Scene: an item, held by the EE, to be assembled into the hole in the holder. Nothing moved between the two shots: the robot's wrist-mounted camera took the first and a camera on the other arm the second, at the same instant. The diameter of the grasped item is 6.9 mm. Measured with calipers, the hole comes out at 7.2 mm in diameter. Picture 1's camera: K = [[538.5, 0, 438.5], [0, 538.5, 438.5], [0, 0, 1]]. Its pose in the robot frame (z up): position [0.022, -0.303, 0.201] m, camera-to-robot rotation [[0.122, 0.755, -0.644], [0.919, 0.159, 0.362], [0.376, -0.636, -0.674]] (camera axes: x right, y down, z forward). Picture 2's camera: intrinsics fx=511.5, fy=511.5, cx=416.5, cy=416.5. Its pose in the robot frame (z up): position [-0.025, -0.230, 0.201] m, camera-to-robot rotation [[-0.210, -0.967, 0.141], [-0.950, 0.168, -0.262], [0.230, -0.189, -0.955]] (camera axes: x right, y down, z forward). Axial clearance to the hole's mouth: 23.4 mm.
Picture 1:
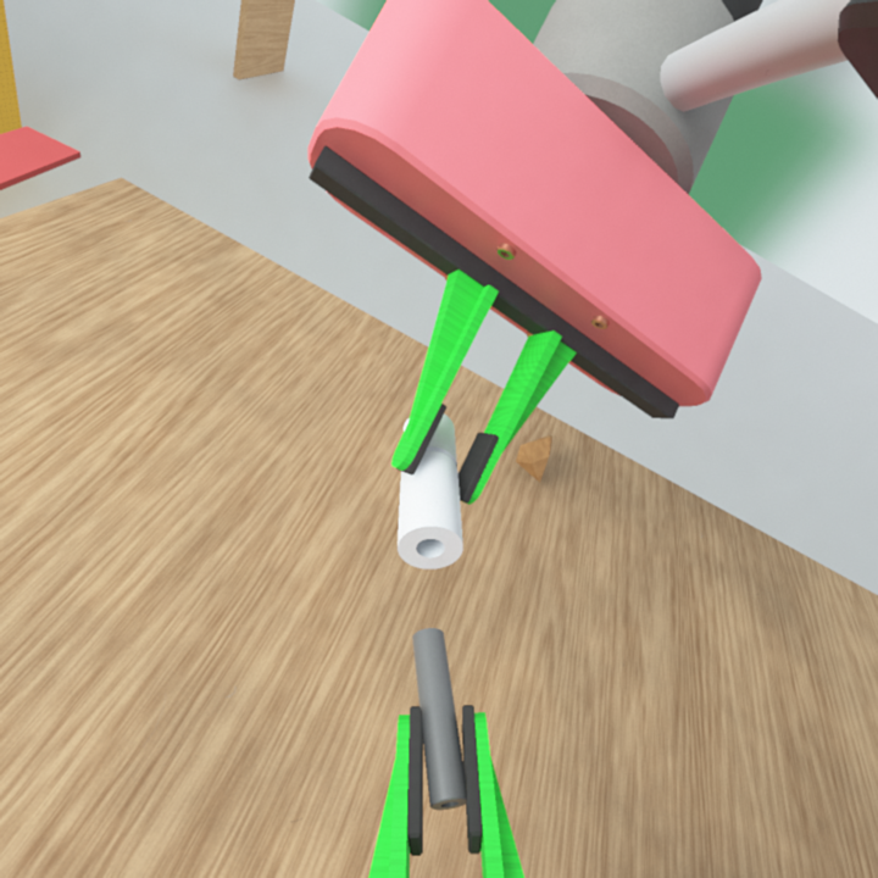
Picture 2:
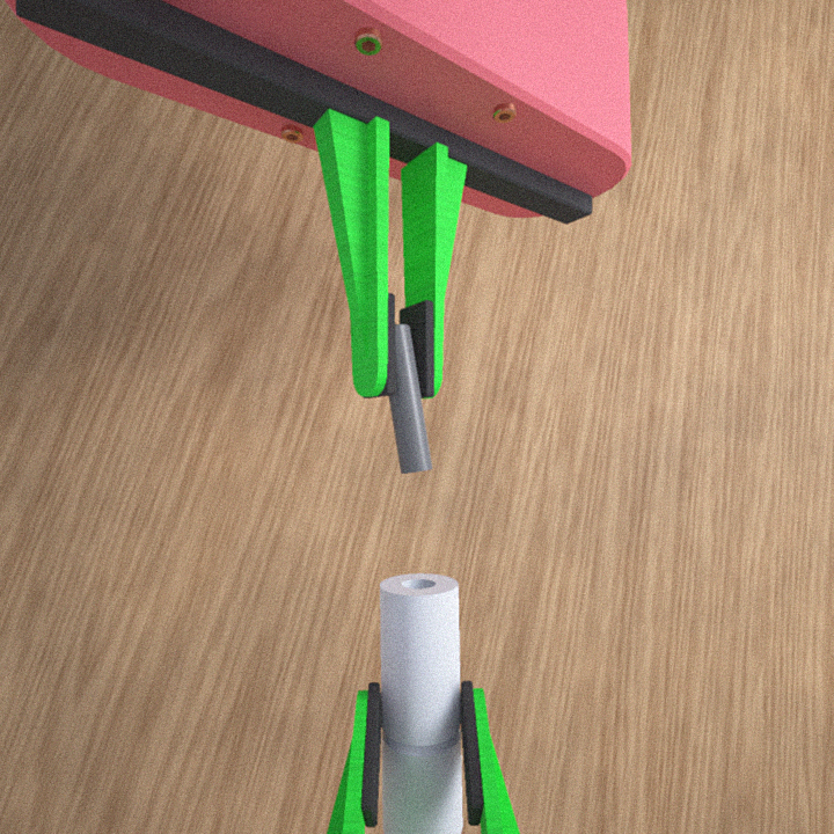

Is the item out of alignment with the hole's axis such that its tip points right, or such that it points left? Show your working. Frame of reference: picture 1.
Tip at (428, 636)
30 mm back along its center line: (448, 796)
If it were straight, that would be at (429, 793)
The difference has a component of 19.7 px right
At about 5.71 px/mm, that's 19.7 / 5.71 = 3.5 mm
Its tail end leans asin(3.5 / 30) = 7° that way, so its tip points left
Answer: Left
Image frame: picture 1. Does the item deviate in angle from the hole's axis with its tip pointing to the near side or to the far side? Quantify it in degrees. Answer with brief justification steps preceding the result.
If it were straight, the item would be seen about 58° from end-on
It's seen about 64° from end-on
Its tail end leans 64 - 58 = 6° to the far side, so its tip points to the near side
Answer: 6 deg to the near side
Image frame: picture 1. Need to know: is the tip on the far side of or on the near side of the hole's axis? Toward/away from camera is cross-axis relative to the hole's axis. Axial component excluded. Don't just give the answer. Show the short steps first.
Picture 1: tip at (428, 636), hole at (430, 548)
Picture 2: tip at (416, 471), hole at (419, 583)
Let g be the gap along the axis, d the offset away from picture 1's camera, and s the offset to the right in picture 1
s ≈ -0.7 mm
In picture 1 it looks 18.6 mm out along the axis: 0.76 g + 0.65 d = 18.6
In picture 2 it looks 22.9 mm out along the axis: 0.96 g + 0.22 d - 0.15 s = 22.9
Solving: g = 23.5 mm, d = 1.2 mm
Answer: Far side
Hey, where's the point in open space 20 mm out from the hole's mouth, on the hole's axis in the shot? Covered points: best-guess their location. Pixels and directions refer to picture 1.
(431, 619)
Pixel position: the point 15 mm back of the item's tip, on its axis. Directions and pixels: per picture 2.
(405, 402)
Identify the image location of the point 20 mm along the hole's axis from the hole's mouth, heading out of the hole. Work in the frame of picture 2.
(417, 487)
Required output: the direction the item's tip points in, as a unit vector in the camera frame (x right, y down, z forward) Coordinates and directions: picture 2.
[0.16, 0.99, -0.05]
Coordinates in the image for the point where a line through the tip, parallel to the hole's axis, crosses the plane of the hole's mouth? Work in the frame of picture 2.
(418, 582)
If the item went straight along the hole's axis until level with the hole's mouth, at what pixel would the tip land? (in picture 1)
(427, 551)
